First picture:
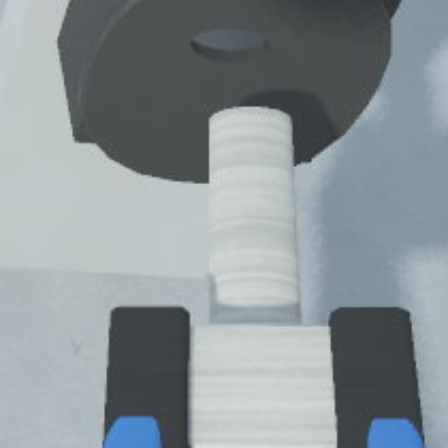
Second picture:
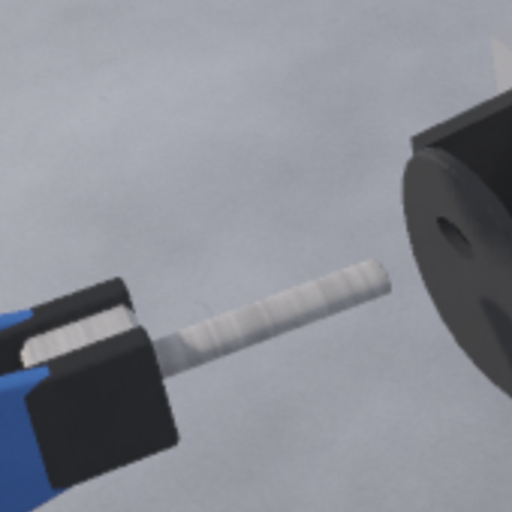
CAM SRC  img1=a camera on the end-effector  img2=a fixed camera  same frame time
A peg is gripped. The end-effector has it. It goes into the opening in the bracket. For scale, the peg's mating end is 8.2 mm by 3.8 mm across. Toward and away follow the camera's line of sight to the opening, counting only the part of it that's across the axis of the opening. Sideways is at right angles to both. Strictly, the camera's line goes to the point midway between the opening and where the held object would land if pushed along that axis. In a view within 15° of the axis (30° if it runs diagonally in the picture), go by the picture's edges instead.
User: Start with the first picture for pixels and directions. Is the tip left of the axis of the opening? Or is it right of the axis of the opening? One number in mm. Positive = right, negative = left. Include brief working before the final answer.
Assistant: Tip at (250, 119), opening at (231, 45)
Gap along the axis ≈ 10.5 mm
Pushed straight in, it lands at (229, 45)
Its miss has a component of 1.1 px left
Scale that way ≈ 9.7 px/mm
Offset = 1.1 / 9.7 = 0.1 mm
Final answer: -0.1
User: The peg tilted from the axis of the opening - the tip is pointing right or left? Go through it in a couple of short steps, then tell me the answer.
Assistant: Tip at (250, 119)
30 mm back along its center line: (256, 365)
If it were straight, that would be at (318, 370)
The difference has a component of 58.0 px left
At about 11.61 px/mm, that's 58.0 / 11.61 = 5.0 mm
Its rear end leans asin(5.0 / 30) = 10° that way, so its tip points right
Final answer: right
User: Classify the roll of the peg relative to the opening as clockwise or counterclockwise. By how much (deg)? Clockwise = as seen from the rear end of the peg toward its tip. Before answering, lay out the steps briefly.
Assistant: Across its tip, its midline runs from (209, 119) to (290, 119)
Matched to the opening, that would run from (212, 110) to (287, 128)
So it's rolled about 18° counterclockwise
Final answer: 18° counterclockwise
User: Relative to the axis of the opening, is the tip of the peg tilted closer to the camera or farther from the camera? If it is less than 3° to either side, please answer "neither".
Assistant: farther
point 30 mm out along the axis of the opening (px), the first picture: (293, 275)
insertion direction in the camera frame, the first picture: [-0.16, -0.83, 0.54]
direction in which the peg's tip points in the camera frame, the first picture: [0.03, -0.81, 0.58]
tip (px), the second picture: (382, 275)
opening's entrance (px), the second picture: (455, 238)
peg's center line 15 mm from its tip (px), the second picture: (265, 319)
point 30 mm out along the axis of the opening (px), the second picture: (241, 350)
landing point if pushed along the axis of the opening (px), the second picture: (455, 237)
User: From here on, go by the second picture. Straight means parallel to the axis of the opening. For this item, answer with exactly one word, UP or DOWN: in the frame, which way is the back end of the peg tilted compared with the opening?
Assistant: UP
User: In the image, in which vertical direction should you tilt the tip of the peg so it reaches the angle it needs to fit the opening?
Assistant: Up
